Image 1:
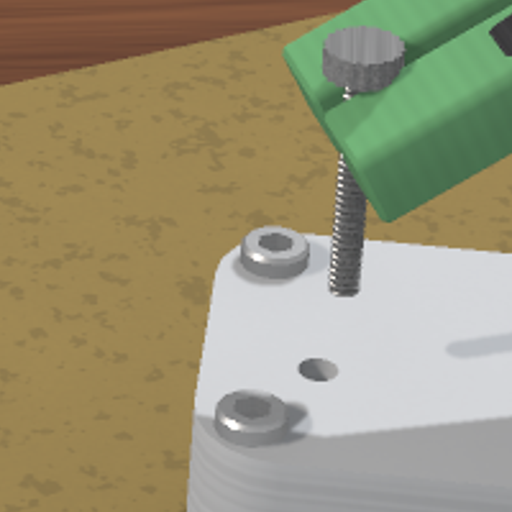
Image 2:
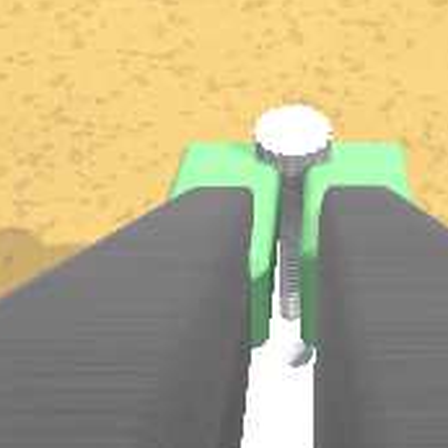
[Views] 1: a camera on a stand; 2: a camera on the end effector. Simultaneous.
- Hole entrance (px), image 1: [318, 369]
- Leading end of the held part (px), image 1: [343, 289]
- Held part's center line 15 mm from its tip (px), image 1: [355, 147]
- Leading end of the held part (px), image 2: [293, 312]
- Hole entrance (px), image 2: [295, 353]
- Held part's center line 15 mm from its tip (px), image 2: [293, 209]
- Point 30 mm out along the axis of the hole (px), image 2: [291, 151]
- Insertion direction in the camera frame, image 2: [-0.01, 0.74, 0.67]
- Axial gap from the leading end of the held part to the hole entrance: 8.7 mm
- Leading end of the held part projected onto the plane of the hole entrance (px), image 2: [294, 365]
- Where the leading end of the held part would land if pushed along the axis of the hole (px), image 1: [335, 368]

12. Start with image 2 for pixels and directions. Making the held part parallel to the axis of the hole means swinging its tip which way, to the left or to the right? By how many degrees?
0.8° right

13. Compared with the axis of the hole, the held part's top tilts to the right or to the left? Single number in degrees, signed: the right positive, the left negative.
0.8

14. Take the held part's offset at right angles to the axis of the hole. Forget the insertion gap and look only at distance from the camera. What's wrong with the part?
Too close to the camera.
